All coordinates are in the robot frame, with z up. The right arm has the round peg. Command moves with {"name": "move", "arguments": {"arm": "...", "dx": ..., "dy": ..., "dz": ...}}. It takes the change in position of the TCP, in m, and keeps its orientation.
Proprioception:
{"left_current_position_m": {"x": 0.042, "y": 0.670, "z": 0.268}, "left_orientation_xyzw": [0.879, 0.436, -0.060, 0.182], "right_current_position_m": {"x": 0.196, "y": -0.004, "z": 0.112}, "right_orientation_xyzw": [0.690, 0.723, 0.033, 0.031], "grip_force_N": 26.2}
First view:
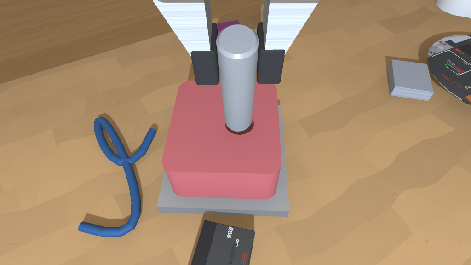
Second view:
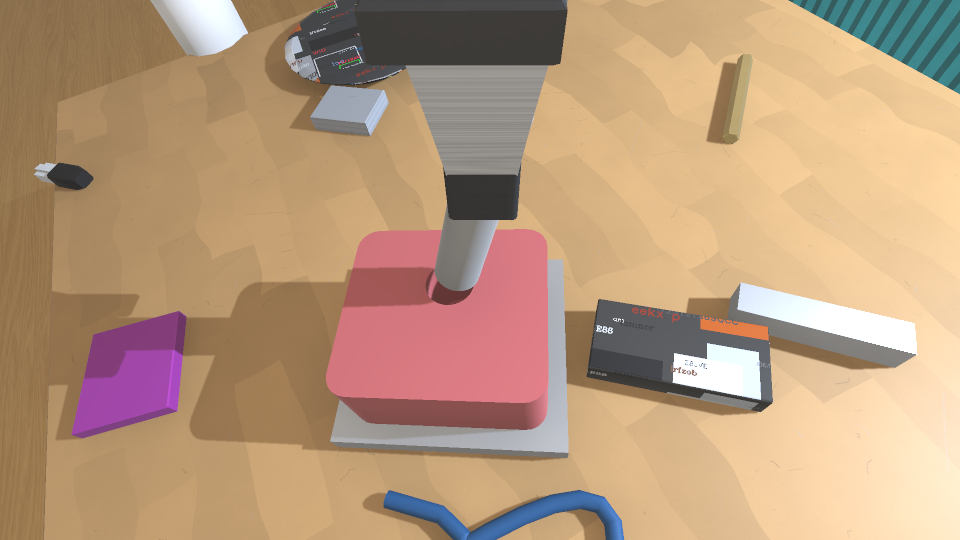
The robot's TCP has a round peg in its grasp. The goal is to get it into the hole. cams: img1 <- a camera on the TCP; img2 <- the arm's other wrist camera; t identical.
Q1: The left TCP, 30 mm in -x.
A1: {"name": "move", "arguments": {"arm": "left", "dx": -0.030, "dy": 0.000, "dz": 0.000}}
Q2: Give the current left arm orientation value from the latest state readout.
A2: [0.879, 0.436, -0.060, 0.182]
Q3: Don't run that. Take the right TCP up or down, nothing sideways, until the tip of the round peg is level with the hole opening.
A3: {"name": "move", "arguments": {"arm": "right", "dx": 0.000, "dy": 0.000, "dz": -0.009}}
